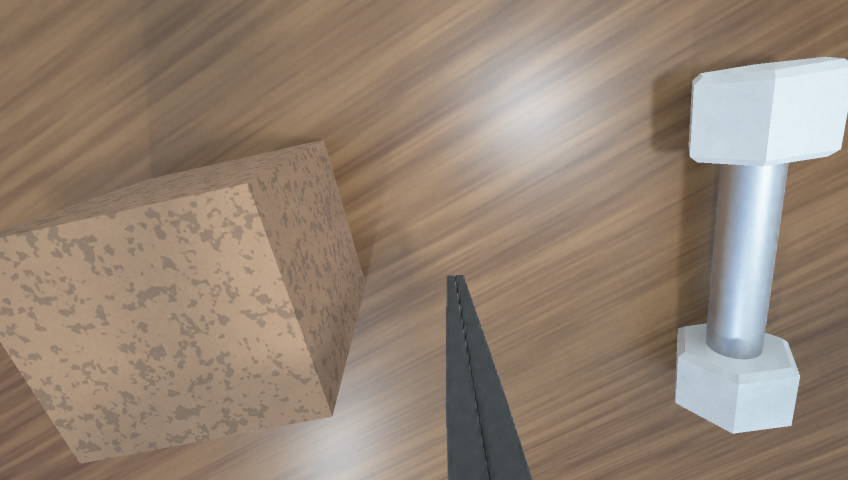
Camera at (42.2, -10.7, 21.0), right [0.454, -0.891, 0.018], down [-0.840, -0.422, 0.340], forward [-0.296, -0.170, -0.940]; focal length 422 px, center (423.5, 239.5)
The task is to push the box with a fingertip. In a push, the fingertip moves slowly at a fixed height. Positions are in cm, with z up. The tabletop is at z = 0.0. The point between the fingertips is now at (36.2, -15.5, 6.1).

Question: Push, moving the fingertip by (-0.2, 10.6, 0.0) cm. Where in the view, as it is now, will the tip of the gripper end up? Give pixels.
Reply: (187, 172)

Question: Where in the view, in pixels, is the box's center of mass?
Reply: (223, 273)

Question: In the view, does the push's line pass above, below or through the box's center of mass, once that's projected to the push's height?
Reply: Above it

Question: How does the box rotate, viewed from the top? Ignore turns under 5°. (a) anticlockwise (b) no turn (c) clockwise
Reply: a

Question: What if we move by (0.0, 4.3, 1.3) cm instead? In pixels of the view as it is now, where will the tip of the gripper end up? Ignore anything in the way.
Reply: (349, 257)

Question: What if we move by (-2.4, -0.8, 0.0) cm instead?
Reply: (444, 345)

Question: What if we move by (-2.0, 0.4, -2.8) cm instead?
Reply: (422, 292)

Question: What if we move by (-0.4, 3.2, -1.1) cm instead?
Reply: (379, 253)
